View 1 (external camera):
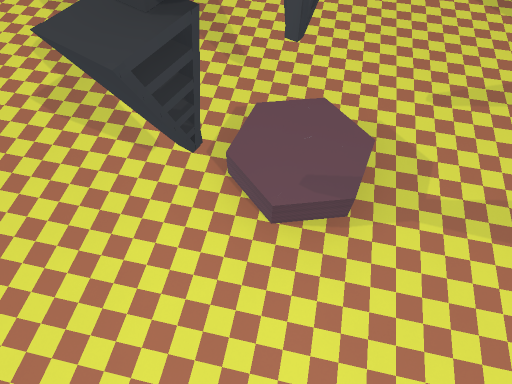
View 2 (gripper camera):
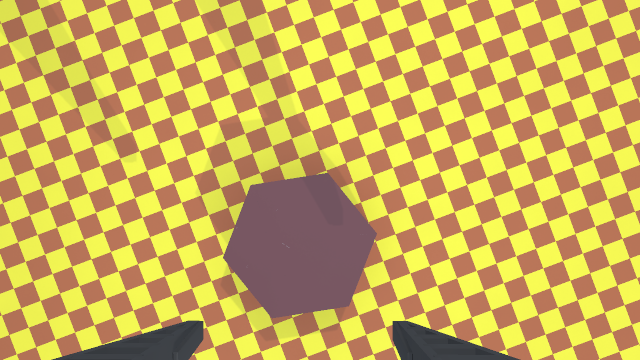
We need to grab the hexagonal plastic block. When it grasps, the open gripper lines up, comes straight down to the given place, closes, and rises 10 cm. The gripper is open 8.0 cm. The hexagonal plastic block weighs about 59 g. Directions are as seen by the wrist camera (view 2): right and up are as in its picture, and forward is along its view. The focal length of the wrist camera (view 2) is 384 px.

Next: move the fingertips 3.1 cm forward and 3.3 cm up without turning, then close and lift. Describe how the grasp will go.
It's held firmly, and lifts cleanly.
